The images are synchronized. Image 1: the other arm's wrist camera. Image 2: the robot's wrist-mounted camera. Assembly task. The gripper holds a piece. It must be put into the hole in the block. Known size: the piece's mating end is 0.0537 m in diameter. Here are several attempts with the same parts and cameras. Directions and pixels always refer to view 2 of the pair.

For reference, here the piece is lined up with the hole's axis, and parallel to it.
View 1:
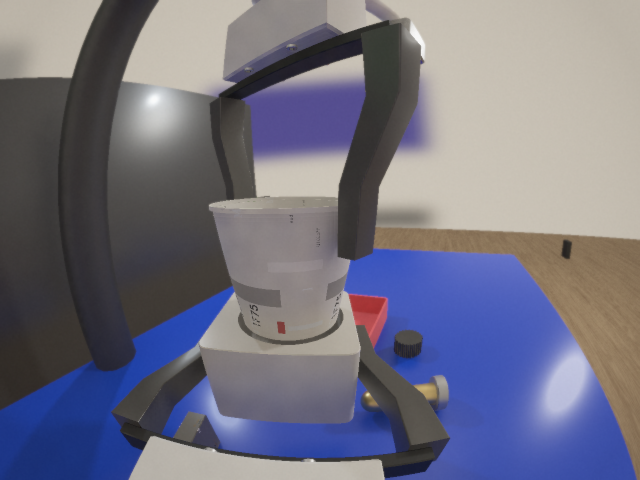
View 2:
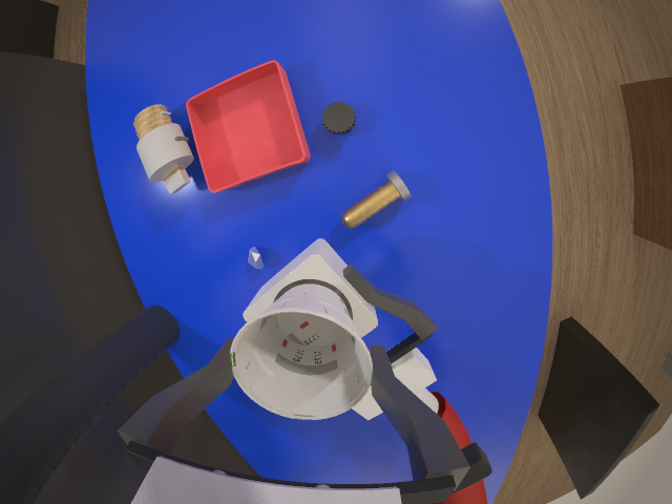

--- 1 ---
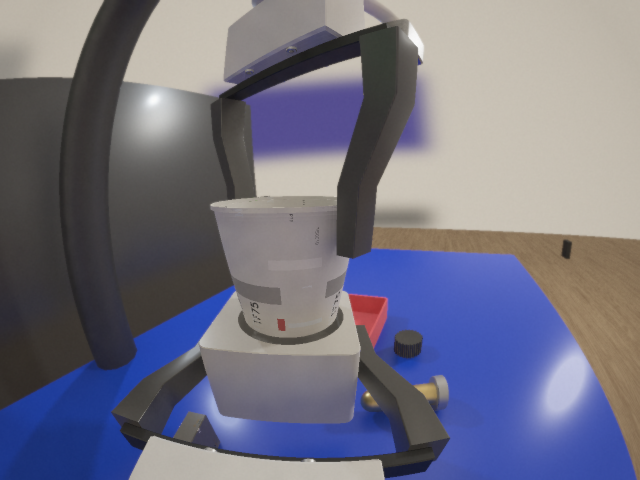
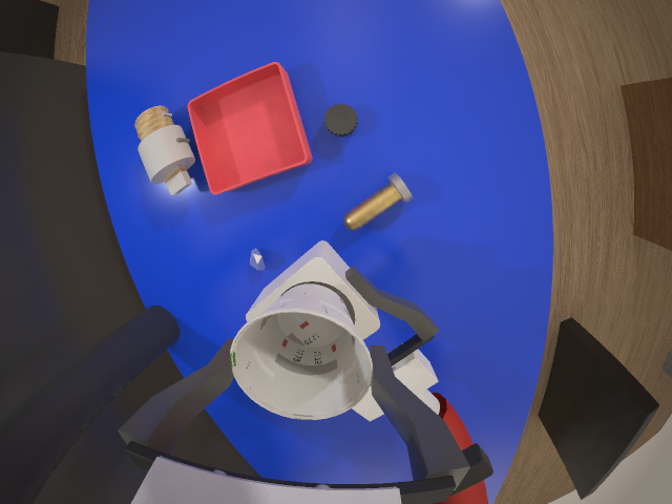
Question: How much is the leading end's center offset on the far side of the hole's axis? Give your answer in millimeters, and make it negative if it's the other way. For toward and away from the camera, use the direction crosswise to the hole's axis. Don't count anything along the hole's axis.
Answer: -1.4
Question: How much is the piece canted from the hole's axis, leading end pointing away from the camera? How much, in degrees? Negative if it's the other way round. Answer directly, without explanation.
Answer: 0
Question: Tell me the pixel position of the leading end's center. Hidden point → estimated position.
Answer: x=311, y=317
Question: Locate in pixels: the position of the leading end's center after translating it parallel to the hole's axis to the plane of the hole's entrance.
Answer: x=311, y=317
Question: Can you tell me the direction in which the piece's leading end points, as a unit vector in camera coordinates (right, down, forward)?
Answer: [0.02, -0.27, 0.96]

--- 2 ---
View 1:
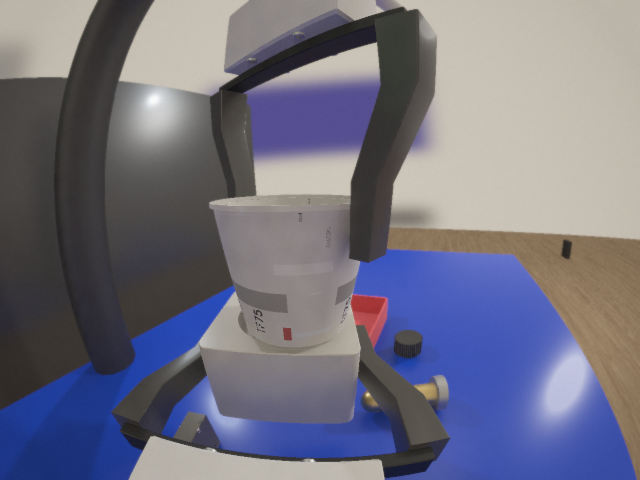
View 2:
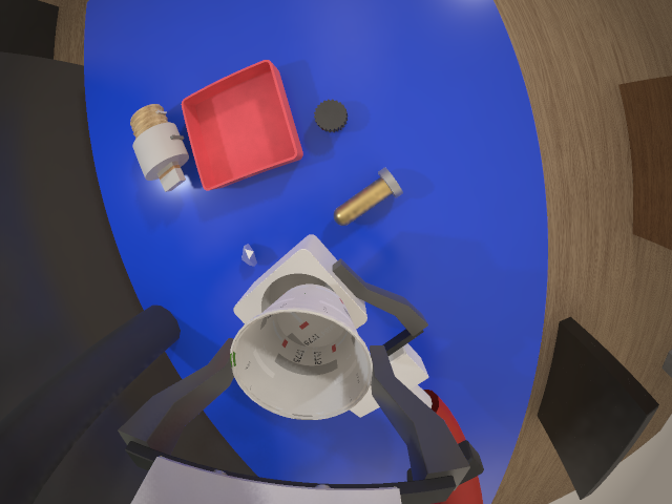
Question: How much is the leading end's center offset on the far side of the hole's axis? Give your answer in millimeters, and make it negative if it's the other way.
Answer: 1.3
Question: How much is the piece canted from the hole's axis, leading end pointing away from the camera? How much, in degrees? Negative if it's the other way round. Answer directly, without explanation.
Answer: 0
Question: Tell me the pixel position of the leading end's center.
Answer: x=311, y=317
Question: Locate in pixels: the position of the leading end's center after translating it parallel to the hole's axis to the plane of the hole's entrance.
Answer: x=311, y=316
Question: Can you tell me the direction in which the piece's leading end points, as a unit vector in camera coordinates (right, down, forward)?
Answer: [0.02, -0.27, 0.96]

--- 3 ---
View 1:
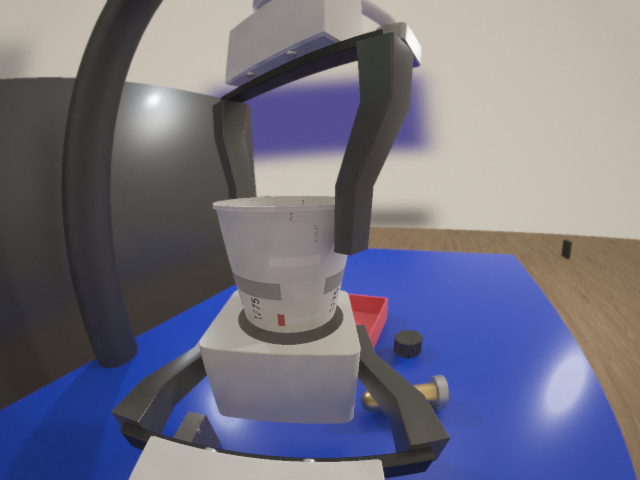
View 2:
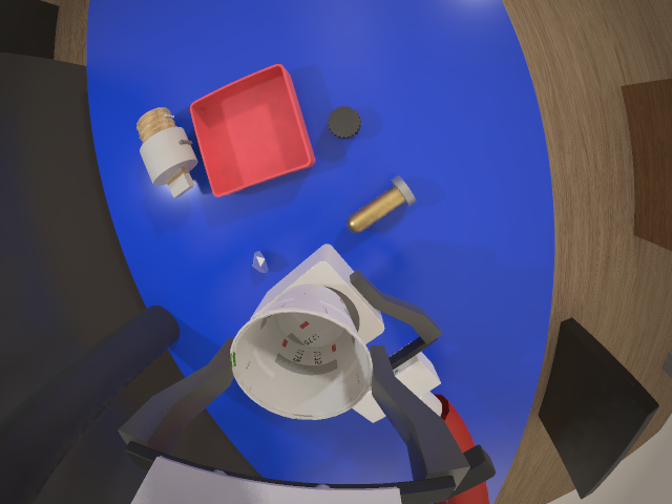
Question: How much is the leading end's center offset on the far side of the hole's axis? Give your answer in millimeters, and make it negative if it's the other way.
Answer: -3.7
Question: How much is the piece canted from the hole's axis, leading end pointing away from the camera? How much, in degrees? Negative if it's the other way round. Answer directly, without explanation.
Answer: 0
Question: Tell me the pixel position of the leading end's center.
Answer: x=311, y=317
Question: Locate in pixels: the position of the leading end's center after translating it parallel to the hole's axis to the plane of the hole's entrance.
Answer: x=311, y=317
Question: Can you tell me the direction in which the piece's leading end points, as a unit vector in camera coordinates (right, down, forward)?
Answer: [0.02, -0.27, 0.96]
